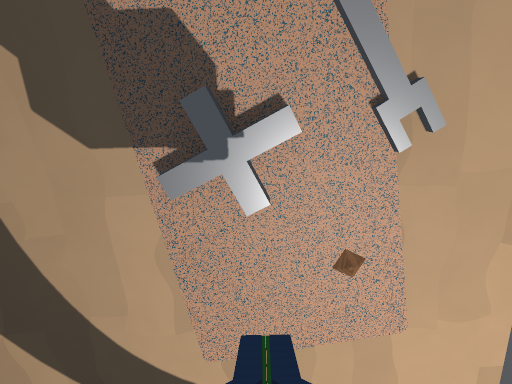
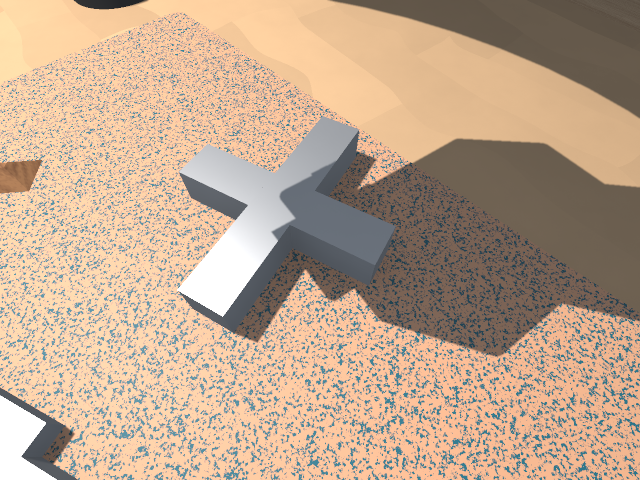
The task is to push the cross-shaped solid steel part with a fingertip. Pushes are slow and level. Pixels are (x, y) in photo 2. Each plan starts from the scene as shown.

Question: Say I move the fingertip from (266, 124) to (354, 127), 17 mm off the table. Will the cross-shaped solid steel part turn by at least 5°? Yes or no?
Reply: Yes

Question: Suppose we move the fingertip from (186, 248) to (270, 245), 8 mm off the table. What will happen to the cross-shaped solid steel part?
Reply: It slides, and turns counterclockwise by about 20° (seen from above).

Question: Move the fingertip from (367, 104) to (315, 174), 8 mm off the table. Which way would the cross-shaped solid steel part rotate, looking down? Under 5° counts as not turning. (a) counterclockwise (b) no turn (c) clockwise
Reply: b

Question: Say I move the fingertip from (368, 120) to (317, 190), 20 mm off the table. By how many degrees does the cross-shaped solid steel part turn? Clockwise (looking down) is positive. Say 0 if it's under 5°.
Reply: 13

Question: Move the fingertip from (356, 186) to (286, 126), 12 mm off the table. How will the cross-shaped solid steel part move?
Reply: It slides, and turns counterclockwise by about 40° (seen from above).

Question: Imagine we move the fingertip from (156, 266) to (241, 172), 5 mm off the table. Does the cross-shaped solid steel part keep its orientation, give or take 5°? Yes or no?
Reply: No

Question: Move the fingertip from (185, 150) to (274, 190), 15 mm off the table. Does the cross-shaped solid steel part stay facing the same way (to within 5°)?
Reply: No.

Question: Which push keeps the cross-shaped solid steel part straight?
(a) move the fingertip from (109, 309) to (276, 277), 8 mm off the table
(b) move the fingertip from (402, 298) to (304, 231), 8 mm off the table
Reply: (b)

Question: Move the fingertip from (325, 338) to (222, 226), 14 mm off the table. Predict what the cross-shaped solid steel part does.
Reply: It slides, and turns clockwise by about 35° (seen from above).

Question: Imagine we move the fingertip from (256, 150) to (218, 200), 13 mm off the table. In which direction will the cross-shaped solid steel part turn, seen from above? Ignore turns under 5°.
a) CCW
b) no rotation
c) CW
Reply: a
